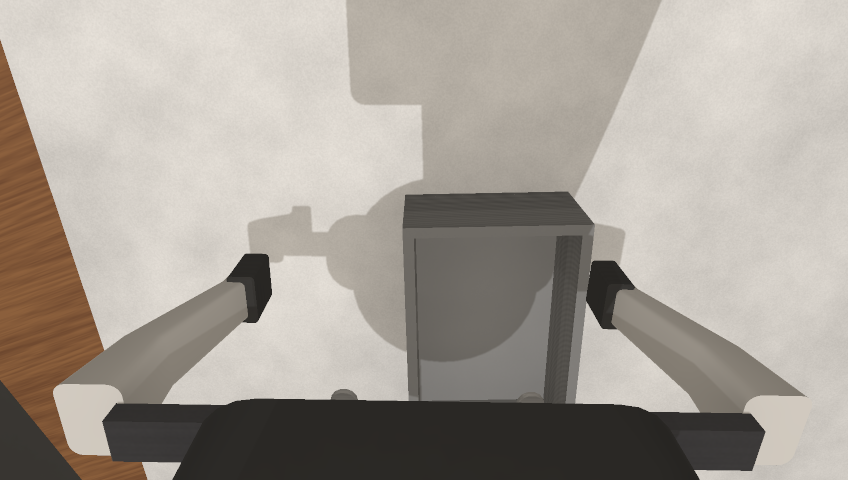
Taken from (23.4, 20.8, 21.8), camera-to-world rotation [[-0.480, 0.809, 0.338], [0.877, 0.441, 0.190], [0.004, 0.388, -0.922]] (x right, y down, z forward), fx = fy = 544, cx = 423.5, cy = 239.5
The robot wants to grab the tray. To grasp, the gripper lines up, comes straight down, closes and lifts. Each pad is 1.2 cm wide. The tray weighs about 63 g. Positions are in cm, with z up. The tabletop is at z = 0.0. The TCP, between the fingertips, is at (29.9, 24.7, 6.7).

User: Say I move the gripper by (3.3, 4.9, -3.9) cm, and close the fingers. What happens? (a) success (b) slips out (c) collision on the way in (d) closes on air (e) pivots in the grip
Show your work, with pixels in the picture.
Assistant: Open fingertips: (374, 347) and (611, 351)
Their height above the table: 2.8 cm
Way in: clear.
The fingers overlap it by 1.0 cm from their tips.
Width at the pads: 6.8 cm
Once gripped, the pads press on it head-on.
Weight: about 63 g
Center of mass: (487, 323), 0.4 cm horizontally from the middle of where it's gripped
The pads can hold that.
Answer: a

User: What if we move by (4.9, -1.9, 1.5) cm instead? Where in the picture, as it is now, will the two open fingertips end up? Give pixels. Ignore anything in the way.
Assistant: (137, 396) and (457, 401)

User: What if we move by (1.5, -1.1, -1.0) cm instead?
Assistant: (230, 282) and (526, 287)

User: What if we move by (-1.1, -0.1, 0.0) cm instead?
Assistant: (282, 244) and (606, 250)
